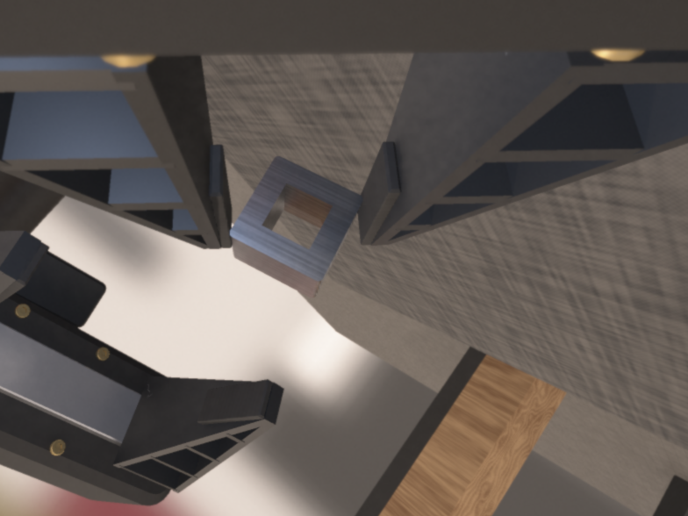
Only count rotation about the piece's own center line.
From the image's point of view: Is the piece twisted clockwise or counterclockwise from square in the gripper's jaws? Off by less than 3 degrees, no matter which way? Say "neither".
Clockwise
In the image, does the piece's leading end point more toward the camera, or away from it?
Away
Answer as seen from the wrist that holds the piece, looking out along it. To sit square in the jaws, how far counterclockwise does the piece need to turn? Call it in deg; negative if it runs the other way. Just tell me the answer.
30
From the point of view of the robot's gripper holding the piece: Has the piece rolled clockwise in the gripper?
Yes
